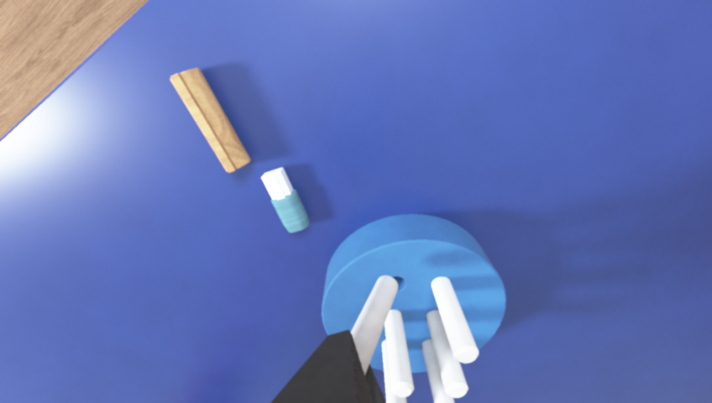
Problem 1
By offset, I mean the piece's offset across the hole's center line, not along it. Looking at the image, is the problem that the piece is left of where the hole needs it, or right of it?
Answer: It's left of it.
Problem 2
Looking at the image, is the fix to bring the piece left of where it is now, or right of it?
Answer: The fix is to bring it right.
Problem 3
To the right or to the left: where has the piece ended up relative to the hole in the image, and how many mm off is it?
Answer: To the left, 4.1 mm
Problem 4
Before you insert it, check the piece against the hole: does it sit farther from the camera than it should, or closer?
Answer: Closer
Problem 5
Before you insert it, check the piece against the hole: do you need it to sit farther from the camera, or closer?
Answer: Farther
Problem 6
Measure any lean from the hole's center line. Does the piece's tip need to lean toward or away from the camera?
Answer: It needs to lean toward the camera.
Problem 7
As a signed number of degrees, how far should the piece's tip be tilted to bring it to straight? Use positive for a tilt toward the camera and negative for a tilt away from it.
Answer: +10°
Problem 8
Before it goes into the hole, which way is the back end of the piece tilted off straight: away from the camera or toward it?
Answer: The back end is tilted 10° toward the camera.
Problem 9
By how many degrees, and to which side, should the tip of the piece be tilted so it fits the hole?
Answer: 19° to the left
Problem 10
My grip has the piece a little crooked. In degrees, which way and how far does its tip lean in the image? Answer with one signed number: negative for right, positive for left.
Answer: -19°
